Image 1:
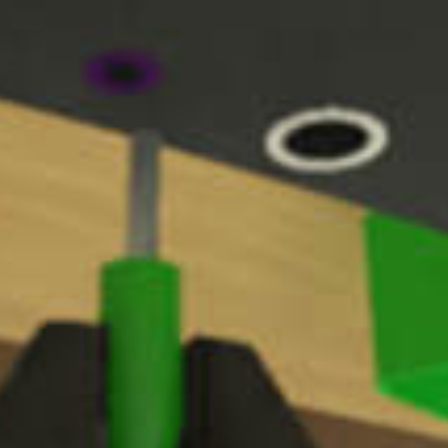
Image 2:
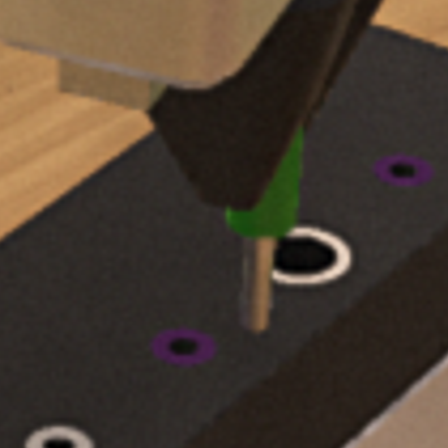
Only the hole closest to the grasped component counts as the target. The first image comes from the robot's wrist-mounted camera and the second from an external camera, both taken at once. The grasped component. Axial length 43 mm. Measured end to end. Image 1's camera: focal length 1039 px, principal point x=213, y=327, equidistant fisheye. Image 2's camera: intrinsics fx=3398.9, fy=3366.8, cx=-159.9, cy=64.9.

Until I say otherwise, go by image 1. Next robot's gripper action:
Move the grasped component 2.6 mm to the left and 9.6 mm toward the viewer. Then slide it straight in.

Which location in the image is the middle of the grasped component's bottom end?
x=145, y=134

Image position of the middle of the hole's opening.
x=123, y=73

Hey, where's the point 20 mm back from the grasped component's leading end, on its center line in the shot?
x=140, y=288

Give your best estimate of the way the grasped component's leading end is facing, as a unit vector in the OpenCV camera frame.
[0.00, -0.95, 0.32]

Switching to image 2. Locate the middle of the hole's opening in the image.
x=183, y=346

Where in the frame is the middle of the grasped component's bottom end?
x=254, y=326

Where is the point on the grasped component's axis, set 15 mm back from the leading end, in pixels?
x=260, y=238

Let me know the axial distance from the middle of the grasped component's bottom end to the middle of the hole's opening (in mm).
2.6

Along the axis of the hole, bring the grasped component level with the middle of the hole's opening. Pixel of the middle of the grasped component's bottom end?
x=253, y=341

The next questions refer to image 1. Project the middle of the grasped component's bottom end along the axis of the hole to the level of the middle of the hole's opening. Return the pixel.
x=145, y=116

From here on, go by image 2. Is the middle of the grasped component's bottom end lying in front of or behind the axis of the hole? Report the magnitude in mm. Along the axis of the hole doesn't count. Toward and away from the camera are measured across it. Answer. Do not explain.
2.4 mm behind

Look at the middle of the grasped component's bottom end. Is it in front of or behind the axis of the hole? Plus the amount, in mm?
2.4 mm behind
